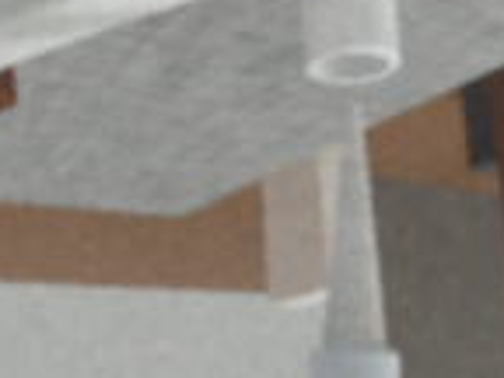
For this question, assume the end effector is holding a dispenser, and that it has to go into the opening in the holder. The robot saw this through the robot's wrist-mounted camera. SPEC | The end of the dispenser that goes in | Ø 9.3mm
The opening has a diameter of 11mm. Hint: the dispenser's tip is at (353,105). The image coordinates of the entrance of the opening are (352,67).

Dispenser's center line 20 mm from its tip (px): (353,234)
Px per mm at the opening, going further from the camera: 2.6
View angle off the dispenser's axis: 70 degrees
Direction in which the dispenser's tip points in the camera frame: [0.00, -0.98, 0.18]
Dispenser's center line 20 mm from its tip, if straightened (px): (363,234)
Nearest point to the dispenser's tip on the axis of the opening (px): (354,87)
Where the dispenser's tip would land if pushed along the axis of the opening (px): (351,86)

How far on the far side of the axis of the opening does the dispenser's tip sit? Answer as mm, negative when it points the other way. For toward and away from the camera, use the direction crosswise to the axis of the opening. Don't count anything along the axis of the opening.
7.7

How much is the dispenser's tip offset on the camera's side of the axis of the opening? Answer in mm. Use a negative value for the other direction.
-7.7

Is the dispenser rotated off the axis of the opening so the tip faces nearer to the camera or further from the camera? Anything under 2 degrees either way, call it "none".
none
